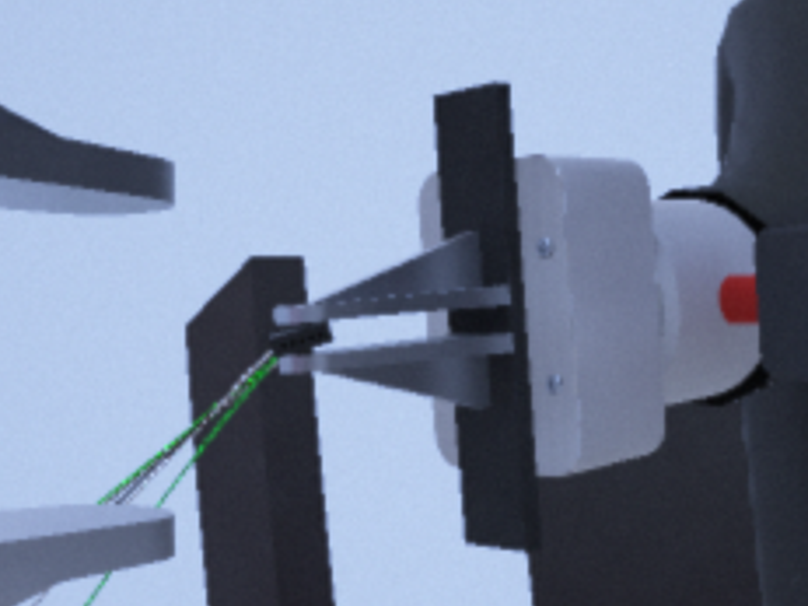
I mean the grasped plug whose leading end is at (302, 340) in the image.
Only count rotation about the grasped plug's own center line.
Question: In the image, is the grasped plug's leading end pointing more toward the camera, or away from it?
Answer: Toward

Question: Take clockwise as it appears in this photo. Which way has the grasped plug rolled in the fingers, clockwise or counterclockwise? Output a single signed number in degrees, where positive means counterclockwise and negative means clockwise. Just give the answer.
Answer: 12

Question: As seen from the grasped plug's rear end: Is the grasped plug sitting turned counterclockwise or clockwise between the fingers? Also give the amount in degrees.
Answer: Clockwise, 12°

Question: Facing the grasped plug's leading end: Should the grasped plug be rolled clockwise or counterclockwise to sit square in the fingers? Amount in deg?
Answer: Clockwise, 12°
